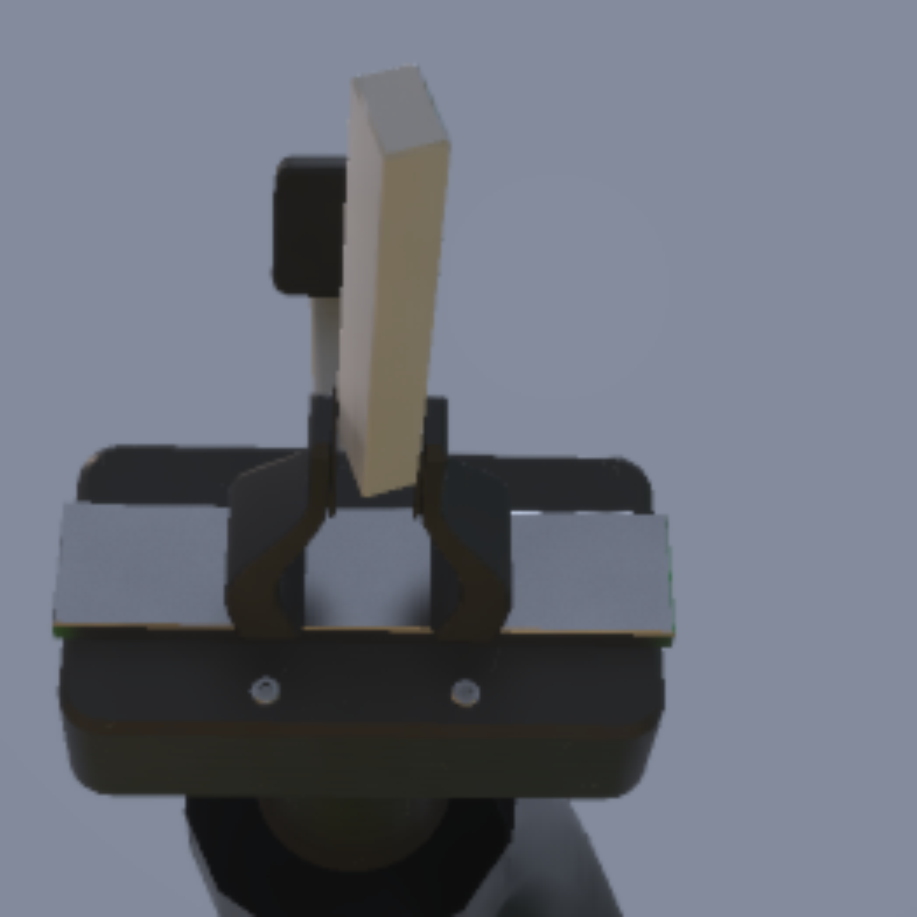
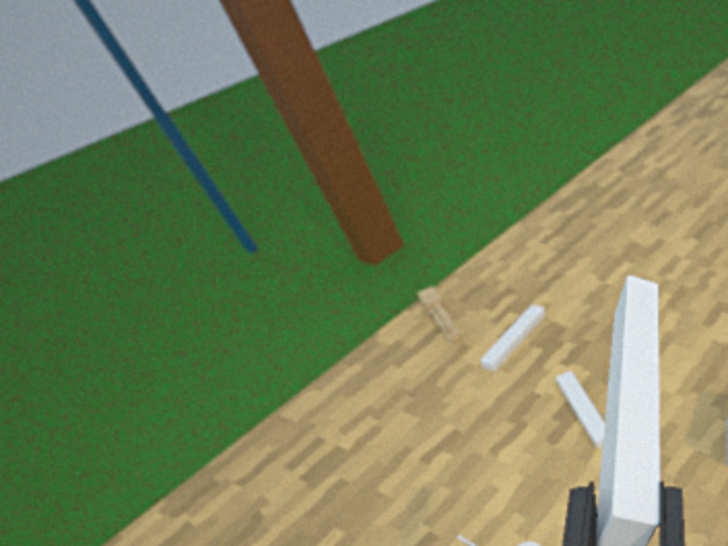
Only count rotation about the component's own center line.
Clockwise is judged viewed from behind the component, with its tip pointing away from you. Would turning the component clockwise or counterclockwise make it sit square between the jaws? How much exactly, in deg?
19° counterclockwise
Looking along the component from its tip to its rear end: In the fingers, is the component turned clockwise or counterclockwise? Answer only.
Counterclockwise
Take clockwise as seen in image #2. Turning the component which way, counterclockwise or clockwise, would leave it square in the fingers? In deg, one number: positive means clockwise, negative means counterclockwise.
-19
